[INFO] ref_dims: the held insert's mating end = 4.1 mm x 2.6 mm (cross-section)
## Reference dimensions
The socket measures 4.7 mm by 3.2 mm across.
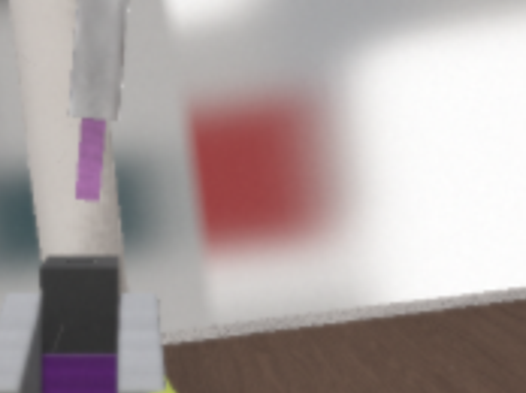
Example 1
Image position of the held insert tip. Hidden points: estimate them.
(87, 199)
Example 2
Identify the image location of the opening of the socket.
(81, 261)
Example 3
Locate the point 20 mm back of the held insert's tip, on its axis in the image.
(96, 80)
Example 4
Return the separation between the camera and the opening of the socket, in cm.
12.8 cm
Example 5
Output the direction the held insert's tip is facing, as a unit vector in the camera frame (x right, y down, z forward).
[-0.08, 0.99, 0.07]
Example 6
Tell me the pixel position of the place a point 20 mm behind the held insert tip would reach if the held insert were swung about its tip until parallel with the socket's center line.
(86, 79)
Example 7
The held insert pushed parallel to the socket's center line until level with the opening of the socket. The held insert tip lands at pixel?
(87, 264)
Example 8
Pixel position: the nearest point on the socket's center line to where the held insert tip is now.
(81, 198)
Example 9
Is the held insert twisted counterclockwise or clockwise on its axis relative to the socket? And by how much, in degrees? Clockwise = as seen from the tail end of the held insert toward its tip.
Unclear from this view: probably between 43° clockwise and 15° counterclockwise. A closer look or another angle would help.
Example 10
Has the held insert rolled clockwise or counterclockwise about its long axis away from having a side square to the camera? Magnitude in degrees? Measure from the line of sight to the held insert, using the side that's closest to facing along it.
Hard to tell from this view: somewhere between 14° clockwise and 44° counterclockwise. I'd look again from closer, or from another side.
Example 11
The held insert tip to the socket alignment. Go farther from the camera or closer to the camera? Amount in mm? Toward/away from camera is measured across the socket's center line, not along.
Unclear from this view: somewhere between 1.0 mm farther and 14.0 mm farther. I'd look again from closer, or from another side.
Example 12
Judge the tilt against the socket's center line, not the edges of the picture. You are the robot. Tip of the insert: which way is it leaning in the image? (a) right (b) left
b
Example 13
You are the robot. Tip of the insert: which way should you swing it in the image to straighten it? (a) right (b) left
a
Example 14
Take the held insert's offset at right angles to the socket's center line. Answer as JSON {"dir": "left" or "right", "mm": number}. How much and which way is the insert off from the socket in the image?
{"dir": "right", "mm": 1.0}
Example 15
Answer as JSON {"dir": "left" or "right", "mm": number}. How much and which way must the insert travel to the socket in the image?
{"dir": "left", "mm": 1.0}
